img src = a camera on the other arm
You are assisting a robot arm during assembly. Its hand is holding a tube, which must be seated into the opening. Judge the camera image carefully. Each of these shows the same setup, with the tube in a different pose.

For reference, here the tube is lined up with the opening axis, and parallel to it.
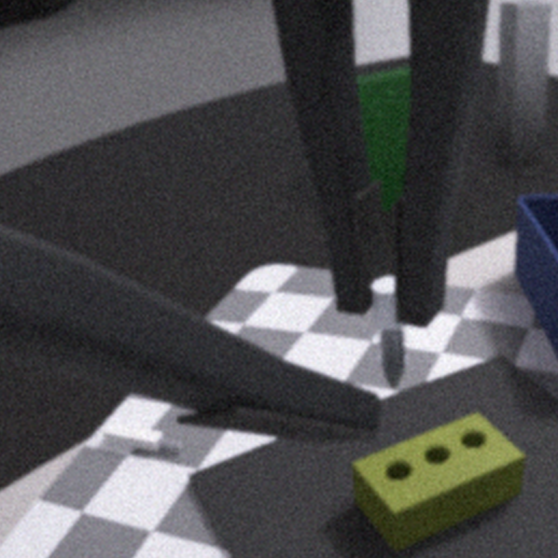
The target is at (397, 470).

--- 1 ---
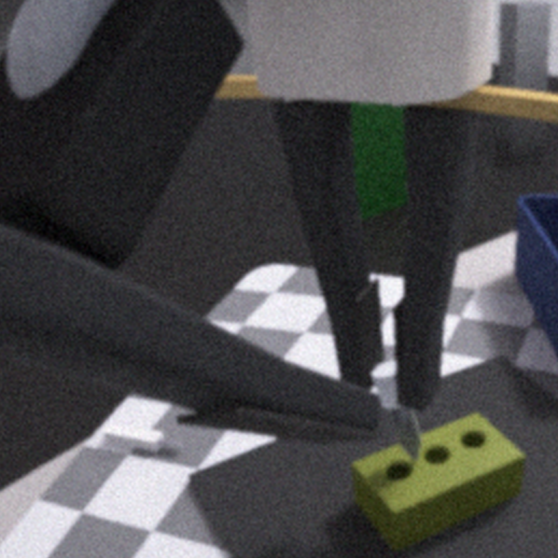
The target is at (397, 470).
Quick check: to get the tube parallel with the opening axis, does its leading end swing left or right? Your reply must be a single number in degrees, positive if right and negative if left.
-13.7
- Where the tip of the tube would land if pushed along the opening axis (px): (416, 461)
